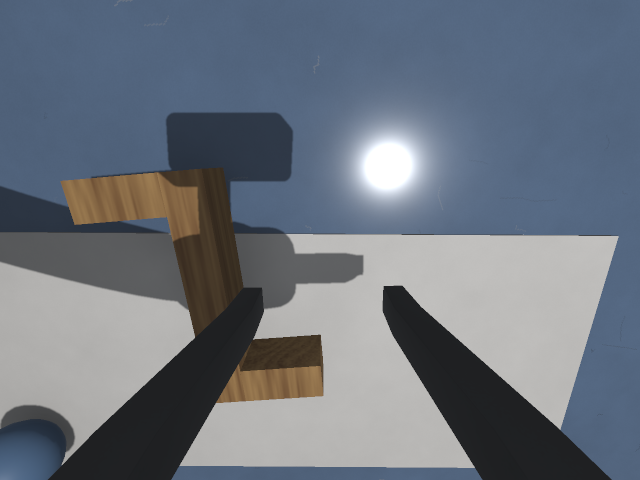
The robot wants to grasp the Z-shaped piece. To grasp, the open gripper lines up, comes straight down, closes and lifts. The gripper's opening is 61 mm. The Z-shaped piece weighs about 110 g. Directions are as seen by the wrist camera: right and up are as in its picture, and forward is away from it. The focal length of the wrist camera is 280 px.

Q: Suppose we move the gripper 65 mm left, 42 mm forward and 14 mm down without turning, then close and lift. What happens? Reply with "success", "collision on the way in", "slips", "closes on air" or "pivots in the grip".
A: success

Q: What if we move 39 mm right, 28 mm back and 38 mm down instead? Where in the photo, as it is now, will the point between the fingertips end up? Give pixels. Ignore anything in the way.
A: [418, 408]

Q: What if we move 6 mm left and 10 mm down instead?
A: [310, 319]
